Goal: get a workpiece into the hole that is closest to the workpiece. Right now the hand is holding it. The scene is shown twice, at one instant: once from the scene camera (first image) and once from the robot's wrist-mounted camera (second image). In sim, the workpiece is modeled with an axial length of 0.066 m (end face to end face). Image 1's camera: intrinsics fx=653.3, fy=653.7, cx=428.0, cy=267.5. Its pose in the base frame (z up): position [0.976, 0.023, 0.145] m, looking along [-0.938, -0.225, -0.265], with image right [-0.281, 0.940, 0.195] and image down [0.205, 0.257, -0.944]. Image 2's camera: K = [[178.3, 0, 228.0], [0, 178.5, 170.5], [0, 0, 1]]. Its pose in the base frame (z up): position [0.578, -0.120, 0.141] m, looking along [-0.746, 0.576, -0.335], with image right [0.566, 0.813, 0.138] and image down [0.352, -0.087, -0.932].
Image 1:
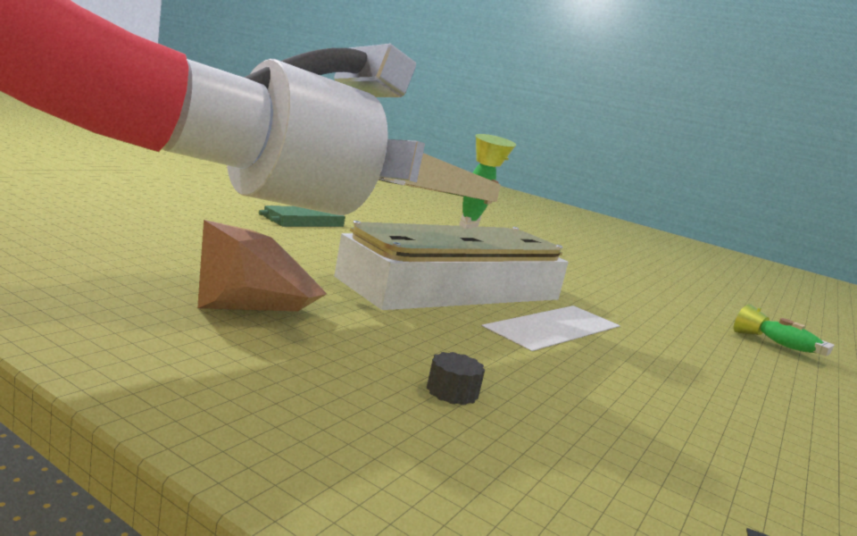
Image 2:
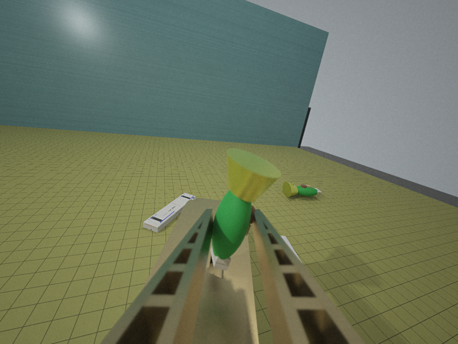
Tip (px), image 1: (467, 226)
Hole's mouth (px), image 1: (470, 239)
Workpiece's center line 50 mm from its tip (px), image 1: (488, 161)
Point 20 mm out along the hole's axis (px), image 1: (476, 213)
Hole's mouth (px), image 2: (216, 264)
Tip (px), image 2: (217, 258)
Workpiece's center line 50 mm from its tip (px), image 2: (242, 188)
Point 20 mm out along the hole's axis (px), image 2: (220, 240)
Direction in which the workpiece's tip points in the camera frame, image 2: [-0.28, 0.90, 0.33]
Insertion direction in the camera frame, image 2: [-0.14, 0.93, 0.33]
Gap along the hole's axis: 10.1 mm
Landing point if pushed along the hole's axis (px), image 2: (215, 271)
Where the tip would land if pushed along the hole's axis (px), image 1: (464, 239)

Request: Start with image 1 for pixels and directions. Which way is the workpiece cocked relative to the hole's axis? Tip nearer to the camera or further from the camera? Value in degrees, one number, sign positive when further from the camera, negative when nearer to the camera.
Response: 6

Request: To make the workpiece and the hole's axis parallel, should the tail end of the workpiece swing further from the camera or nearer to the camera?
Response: Further

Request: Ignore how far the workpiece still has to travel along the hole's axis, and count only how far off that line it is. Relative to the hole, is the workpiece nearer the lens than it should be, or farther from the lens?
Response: Nearer

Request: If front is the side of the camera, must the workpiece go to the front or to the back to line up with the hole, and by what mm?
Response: To the back, 3.5 mm.

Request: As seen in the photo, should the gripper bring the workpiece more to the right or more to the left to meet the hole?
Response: It should bring it more to the right.

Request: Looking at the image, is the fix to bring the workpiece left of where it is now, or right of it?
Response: The fix is to bring it right.

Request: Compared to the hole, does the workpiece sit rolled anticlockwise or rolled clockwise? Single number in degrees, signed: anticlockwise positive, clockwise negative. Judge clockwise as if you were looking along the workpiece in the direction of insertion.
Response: 17

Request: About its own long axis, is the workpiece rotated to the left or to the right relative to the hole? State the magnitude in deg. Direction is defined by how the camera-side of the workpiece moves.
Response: Right, 17 degrees
